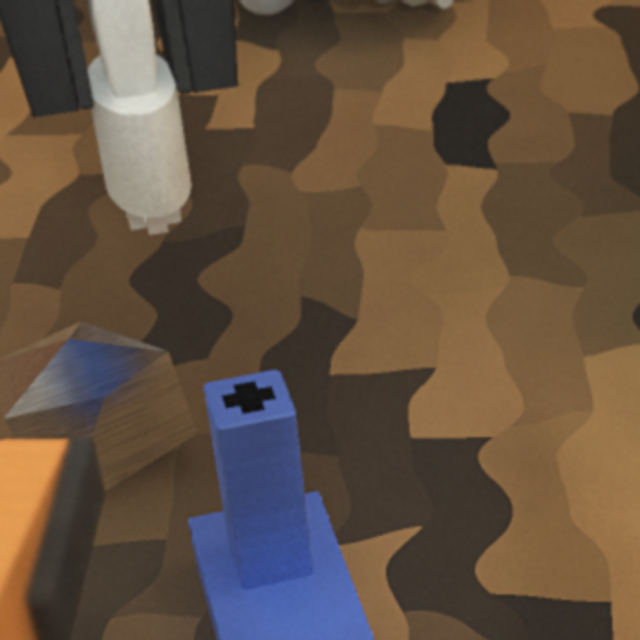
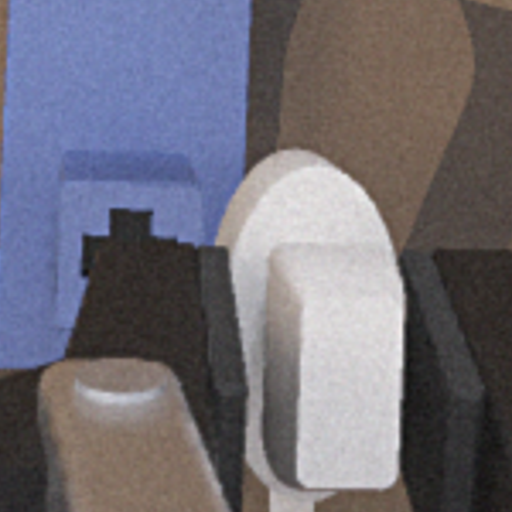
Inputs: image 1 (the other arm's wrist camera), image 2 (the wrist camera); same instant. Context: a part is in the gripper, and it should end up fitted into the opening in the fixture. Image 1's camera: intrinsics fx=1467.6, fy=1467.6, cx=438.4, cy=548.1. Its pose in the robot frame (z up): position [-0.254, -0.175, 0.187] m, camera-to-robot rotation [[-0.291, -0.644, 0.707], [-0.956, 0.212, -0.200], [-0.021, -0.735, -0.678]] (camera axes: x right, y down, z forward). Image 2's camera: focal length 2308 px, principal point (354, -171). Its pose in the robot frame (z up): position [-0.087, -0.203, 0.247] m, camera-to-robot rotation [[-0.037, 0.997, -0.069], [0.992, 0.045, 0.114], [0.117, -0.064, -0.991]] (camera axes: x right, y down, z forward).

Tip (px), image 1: (154, 221)
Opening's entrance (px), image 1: (248, 397)
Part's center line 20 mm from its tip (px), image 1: (131, 87)
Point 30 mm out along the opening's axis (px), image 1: (226, 231)
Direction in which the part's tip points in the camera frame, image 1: [0.02, 0.73, 0.68]
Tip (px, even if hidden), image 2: (282, 288)
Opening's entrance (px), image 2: (129, 257)
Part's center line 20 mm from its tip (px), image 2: (309, 330)
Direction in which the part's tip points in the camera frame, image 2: [-0.12, 0.06, 0.99]
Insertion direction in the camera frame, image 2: [-0.12, 0.06, 0.99]
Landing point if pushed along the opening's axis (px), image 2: (248, 234)
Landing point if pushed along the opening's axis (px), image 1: (188, 417)

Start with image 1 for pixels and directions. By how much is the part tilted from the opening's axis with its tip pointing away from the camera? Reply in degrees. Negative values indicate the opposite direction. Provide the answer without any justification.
0.0

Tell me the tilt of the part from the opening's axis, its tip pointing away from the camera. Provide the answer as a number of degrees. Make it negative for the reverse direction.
0.0

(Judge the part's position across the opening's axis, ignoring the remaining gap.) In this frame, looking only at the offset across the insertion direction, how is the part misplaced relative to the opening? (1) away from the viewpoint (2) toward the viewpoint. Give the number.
2

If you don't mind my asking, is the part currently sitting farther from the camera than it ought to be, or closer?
closer
